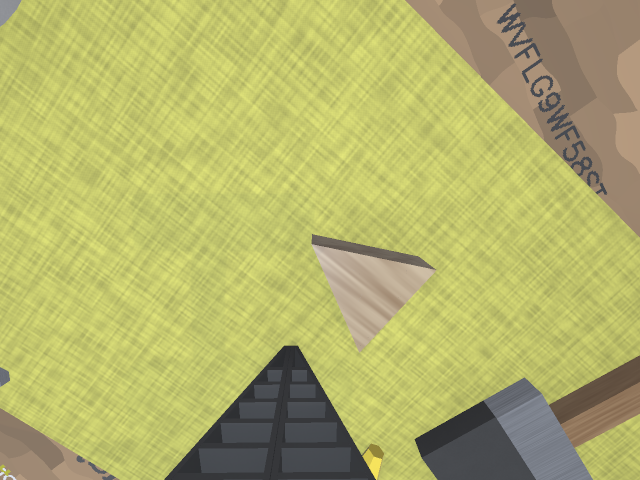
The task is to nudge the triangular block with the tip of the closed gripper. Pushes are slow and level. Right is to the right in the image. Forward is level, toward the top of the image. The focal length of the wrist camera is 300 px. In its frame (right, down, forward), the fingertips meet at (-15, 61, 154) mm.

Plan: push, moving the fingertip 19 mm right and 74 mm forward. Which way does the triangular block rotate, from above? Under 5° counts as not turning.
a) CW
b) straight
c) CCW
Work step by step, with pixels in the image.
The push goes from (291, 358) to (329, 215).
In the image, it goes mostly up.
The center of mass is at (365, 281).
The push's line passes left of the center of mass.
Pushing up, left of the center of mass, turns it clockwise.
Answer: a
